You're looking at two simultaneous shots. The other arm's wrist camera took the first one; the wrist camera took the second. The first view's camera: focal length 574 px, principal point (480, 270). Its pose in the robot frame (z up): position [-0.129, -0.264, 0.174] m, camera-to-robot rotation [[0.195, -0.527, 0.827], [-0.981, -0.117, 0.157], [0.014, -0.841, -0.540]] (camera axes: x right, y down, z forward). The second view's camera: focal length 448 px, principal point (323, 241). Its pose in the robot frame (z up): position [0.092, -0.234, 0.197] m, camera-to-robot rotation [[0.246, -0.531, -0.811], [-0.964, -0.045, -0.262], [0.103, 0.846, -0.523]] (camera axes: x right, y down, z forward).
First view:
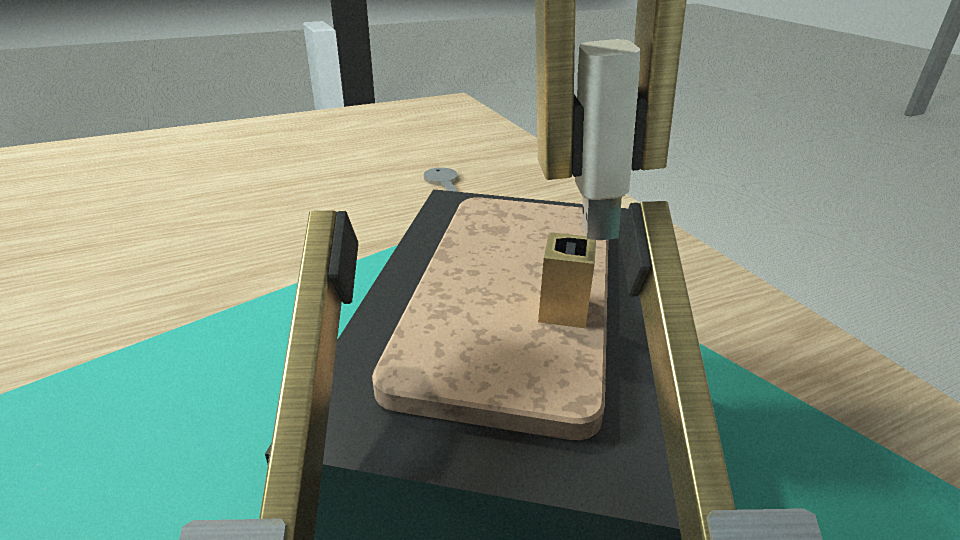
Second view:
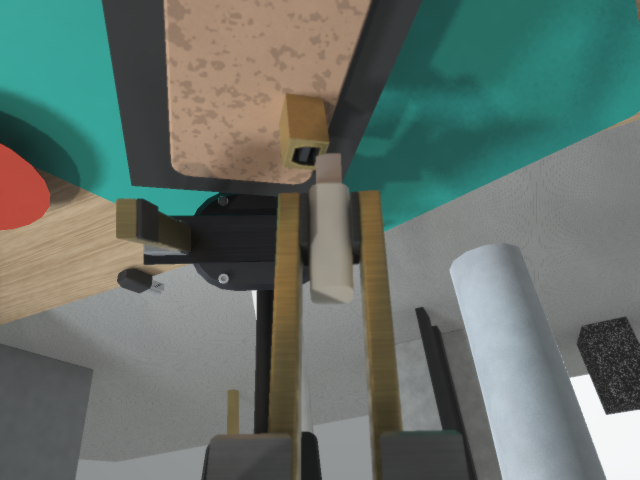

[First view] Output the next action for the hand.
Swing the held plug's back end 4° right and 3° farther from the camera, pivoting on its leading end. Roll it 16° clockwise, as seen from its back end. Move the held plug 6.3 mm left and 2.2 mm closer to the camera. Then guide it straight in.
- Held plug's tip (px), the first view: (599, 232)
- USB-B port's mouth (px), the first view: (570, 246)
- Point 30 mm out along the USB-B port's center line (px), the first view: (584, 126)
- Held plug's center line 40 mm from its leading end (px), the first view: (608, 63)
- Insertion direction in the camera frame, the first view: [-0.01, 0.84, 0.54]
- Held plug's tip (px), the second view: (328, 161)
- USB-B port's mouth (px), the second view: (305, 156)
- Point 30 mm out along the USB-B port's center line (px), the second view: (314, 239)
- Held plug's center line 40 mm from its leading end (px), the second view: (331, 284)
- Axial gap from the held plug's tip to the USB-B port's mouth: 3.5 mm
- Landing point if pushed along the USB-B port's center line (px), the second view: (327, 153)
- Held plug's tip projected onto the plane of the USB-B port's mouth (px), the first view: (597, 244)
